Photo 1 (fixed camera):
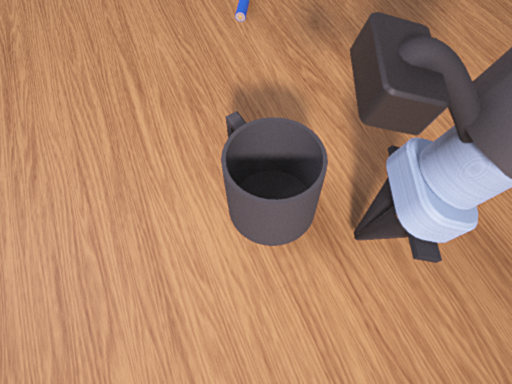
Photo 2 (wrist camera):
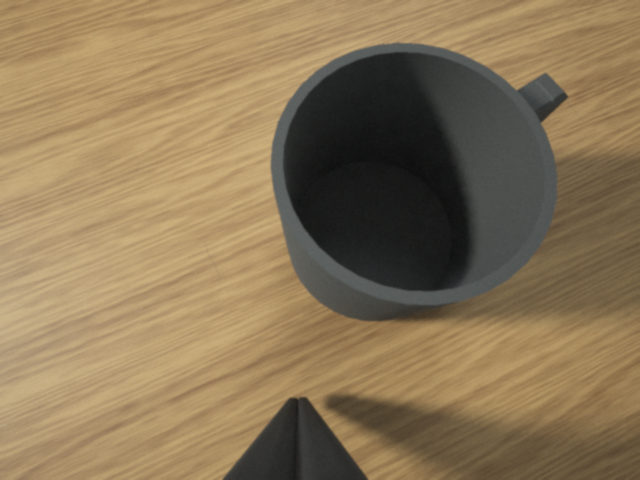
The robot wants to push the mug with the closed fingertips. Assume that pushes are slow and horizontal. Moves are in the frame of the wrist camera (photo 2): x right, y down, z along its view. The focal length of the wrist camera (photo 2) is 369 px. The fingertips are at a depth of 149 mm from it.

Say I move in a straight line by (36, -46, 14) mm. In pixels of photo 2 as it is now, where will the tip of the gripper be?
(382, 285)

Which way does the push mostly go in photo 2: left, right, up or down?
up

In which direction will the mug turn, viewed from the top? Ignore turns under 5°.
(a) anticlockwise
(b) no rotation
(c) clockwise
a

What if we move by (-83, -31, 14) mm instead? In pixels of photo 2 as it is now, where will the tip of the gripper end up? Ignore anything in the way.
(111, 318)

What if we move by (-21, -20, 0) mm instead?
(245, 352)
